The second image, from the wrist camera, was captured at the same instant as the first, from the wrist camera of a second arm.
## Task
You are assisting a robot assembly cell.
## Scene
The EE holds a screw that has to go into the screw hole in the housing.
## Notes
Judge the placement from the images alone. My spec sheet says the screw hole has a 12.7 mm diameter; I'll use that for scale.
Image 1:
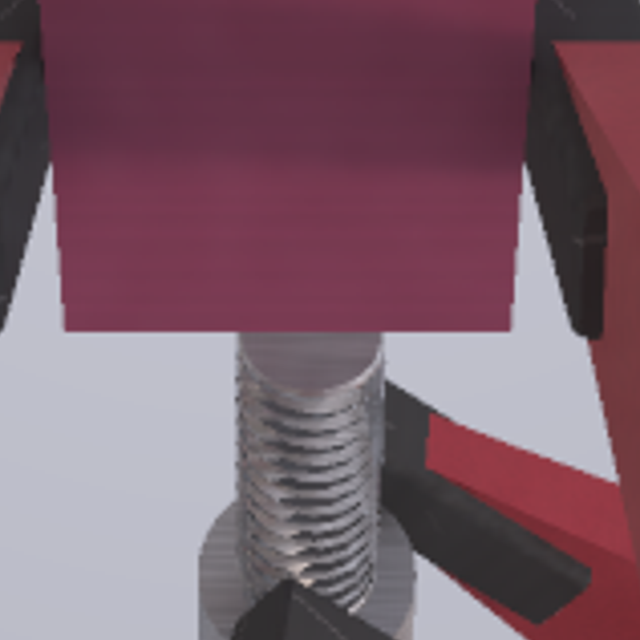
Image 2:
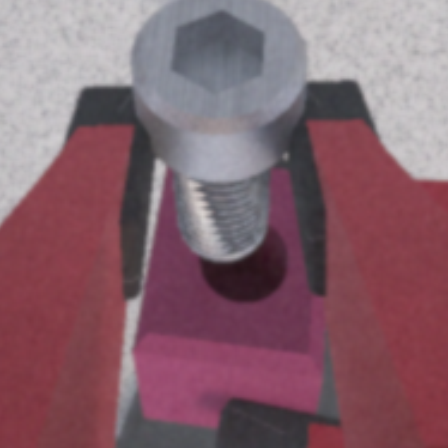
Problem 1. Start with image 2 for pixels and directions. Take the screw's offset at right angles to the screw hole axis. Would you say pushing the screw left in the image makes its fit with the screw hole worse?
Yes
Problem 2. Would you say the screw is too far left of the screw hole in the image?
Yes
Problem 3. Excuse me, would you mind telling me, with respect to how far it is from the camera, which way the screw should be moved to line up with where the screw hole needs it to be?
Farther from the camera
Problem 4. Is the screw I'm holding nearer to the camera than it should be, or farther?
It's nearer than it should be.
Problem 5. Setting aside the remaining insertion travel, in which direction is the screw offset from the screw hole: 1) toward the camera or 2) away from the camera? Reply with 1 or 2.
1
